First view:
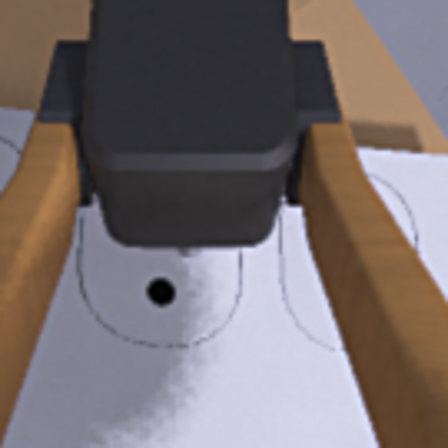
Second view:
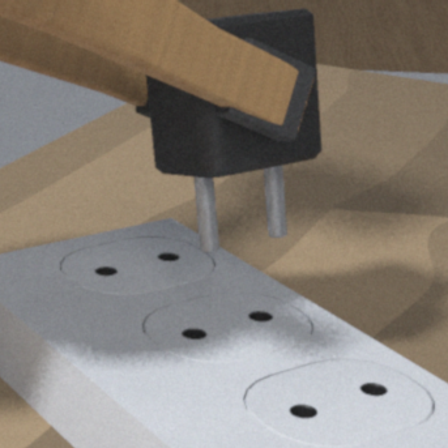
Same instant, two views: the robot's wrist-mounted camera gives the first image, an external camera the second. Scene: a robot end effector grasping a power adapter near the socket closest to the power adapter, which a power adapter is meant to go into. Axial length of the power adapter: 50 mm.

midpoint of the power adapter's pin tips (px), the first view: [189, 195]
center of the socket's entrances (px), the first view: [161, 244]
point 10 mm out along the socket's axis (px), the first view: [174, 228]
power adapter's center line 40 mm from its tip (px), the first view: [189, 83]
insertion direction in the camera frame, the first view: [-0.25, 0.53, 0.81]
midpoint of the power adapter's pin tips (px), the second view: [244, 244]
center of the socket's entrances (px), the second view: [228, 325]
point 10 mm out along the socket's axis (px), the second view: [230, 286]
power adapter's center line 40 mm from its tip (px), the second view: [230, 63]
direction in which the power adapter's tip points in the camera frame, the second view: [0.11, 0.95, 0.29]
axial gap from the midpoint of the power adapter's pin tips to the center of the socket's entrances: 20.1 mm
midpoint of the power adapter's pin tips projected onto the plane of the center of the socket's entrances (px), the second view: [238, 323]
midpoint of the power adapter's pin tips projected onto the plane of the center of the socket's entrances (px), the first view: [163, 231]

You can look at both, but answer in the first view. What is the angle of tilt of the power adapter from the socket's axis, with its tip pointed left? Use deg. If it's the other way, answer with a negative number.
-15

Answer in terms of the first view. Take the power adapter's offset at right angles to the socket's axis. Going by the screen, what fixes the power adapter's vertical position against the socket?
Bring it lower

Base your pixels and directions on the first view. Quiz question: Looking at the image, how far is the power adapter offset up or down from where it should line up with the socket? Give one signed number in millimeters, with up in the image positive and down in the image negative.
+2.9 mm

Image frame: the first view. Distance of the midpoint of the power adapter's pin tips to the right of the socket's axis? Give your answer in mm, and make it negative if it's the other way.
0.4

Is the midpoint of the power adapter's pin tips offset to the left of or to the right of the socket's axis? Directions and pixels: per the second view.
right

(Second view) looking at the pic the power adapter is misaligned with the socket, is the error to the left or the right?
to the right
